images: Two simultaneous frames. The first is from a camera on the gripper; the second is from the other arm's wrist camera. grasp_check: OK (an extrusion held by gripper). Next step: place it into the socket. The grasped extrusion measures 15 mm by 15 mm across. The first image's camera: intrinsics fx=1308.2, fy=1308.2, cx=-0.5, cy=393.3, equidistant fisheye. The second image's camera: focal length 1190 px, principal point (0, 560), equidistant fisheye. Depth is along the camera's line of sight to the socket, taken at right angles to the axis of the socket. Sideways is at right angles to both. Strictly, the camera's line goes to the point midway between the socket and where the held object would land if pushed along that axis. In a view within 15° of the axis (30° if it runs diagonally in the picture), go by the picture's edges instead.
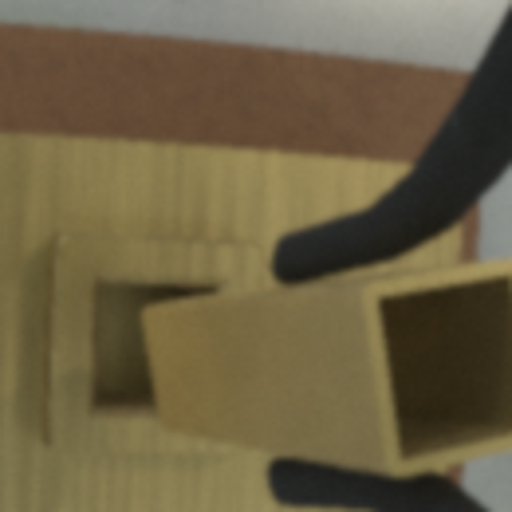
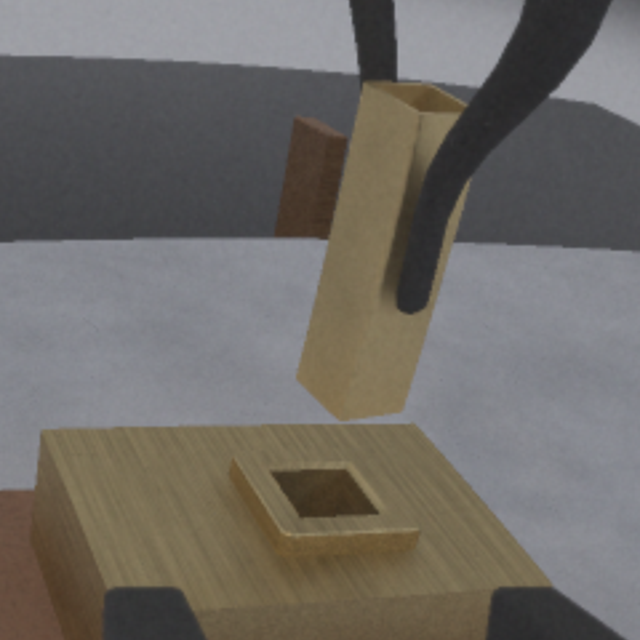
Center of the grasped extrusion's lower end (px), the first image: (211, 359)
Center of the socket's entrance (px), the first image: (160, 346)
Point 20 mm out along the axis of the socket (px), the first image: (210, 360)
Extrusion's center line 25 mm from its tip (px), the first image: (298, 361)
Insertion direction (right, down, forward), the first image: [-0.18, -0.11, 0.98]
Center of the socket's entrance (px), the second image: (326, 488)
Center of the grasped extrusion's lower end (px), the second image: (349, 393)
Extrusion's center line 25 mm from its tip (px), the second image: (383, 269)
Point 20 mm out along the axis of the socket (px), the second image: (349, 393)
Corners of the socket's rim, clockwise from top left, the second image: (270, 465), (347, 463), (383, 511), (303, 514)
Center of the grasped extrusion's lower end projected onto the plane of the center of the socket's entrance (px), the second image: (326, 488)
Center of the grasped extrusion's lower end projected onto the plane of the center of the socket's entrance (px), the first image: (160, 346)

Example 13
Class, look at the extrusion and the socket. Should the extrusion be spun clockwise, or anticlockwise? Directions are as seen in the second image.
clockwise

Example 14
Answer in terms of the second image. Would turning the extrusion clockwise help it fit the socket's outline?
Yes.

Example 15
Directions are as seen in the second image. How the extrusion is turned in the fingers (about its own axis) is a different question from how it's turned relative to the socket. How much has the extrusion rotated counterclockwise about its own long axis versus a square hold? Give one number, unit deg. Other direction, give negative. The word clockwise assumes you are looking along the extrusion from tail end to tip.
+13

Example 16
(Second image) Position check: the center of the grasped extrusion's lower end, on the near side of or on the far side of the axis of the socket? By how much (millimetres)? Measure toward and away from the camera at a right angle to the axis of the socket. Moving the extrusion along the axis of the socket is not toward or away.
0 mm

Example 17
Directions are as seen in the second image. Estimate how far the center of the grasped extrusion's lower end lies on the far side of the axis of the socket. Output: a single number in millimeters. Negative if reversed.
0

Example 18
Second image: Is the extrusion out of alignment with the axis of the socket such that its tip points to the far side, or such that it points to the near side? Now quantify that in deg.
4 degrees to the far side

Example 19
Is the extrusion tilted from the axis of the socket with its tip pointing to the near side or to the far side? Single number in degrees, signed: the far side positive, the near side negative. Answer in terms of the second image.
+4

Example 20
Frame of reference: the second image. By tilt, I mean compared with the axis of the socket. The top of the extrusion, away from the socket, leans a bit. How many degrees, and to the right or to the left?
2° to the right

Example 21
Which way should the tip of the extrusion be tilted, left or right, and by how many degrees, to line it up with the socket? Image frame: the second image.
Right, 2 degrees

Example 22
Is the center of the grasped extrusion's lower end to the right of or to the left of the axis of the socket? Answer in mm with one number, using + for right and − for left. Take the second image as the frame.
0
